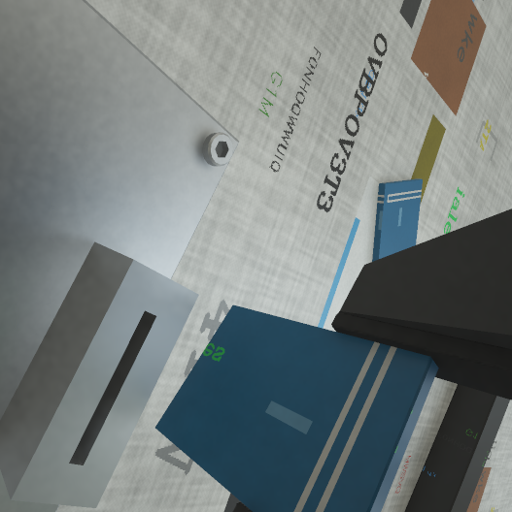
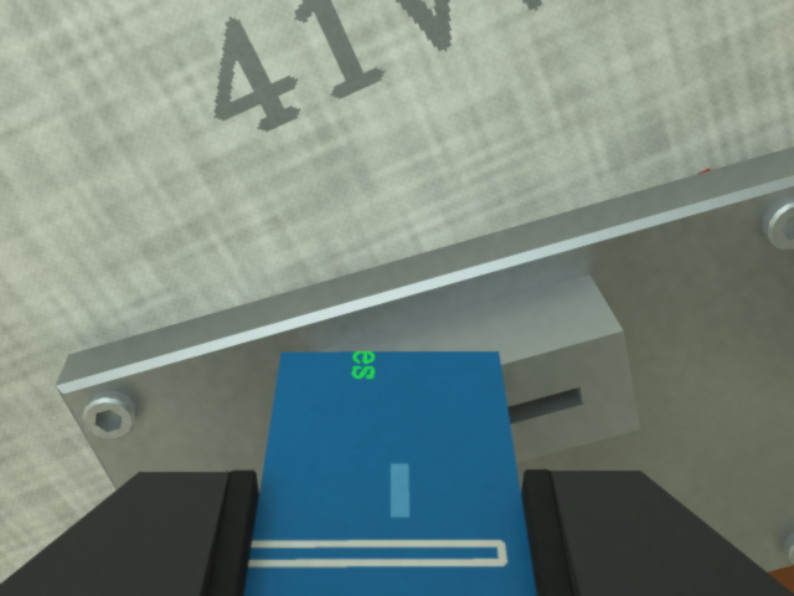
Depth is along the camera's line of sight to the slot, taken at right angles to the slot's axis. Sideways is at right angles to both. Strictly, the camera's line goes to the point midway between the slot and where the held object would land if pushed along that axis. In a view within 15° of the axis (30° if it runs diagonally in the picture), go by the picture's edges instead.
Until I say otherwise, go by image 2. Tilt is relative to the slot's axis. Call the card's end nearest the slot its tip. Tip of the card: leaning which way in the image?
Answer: Right
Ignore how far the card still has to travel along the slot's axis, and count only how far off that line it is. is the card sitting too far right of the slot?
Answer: no
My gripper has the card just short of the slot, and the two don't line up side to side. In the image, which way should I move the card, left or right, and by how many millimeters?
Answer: Right, 8.7 mm
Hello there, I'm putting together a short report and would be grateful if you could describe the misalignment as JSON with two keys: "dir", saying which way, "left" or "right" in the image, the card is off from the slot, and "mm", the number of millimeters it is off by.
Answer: {"dir": "left", "mm": 8.7}
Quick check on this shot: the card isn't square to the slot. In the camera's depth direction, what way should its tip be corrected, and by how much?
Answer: Away from the camera, 6°
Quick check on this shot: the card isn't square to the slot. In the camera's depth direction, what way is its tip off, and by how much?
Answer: Toward the camera, 6°
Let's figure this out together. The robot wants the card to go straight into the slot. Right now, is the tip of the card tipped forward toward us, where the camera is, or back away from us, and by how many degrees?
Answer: Forward toward us, 6 degrees.
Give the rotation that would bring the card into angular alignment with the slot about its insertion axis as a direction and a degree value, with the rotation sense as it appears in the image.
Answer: anticlockwise 15 deg
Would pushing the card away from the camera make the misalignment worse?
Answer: No
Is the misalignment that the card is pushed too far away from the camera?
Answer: No
